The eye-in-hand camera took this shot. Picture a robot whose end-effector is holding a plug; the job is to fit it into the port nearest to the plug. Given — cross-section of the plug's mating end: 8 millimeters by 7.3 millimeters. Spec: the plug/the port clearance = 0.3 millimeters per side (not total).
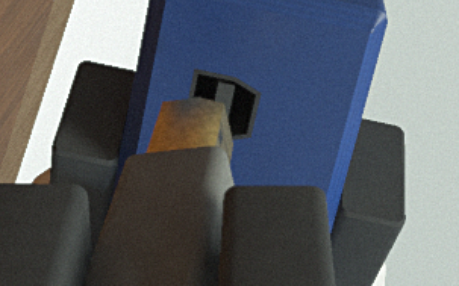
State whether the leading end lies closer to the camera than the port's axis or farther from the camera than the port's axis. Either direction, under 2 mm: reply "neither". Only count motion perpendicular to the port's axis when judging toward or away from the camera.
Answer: Closer
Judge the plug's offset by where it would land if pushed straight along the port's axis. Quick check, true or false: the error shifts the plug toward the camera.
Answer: True
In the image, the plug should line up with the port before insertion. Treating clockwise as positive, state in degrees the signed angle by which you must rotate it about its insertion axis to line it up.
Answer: +23°
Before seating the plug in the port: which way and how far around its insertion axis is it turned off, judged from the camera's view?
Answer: counterclockwise 23°
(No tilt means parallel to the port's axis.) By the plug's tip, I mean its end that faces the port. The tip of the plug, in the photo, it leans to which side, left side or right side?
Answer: right
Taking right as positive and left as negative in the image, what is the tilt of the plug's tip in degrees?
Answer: 2°
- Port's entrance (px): [221, 108]
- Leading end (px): [199, 126]
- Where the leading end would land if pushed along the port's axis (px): [206, 82]
